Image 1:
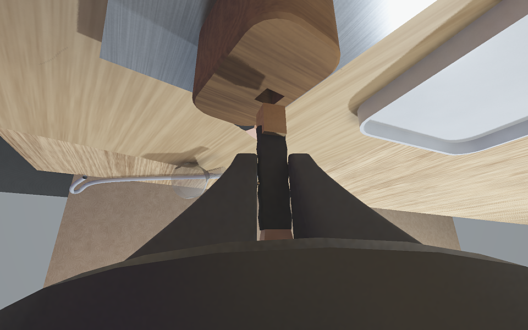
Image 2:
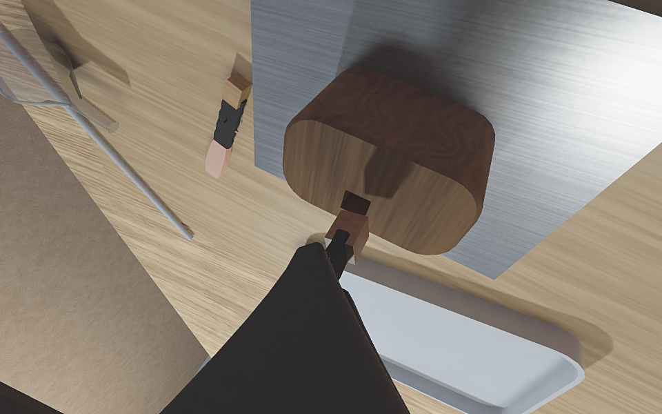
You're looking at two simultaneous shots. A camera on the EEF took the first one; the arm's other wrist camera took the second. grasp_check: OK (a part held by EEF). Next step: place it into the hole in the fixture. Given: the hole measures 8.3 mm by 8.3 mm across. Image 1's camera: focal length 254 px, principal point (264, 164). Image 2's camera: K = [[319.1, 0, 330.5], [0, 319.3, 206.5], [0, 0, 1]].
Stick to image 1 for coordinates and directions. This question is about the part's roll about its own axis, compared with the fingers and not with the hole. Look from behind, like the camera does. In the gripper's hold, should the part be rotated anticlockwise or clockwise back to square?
It should be rotated anticlockwise by 18 degrees.
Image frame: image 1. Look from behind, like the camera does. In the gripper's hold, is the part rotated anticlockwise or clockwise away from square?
It's rotated clockwise by 18 degrees.
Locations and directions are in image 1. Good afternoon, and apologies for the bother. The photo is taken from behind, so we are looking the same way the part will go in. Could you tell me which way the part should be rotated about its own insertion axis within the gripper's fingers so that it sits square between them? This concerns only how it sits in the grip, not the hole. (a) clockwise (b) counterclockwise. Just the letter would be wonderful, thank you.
b
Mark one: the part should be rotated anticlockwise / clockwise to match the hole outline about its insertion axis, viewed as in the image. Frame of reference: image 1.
clockwise
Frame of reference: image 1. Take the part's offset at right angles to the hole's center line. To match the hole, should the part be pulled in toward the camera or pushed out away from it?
Pushed out
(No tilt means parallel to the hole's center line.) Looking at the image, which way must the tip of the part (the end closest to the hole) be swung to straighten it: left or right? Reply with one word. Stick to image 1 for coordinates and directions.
right
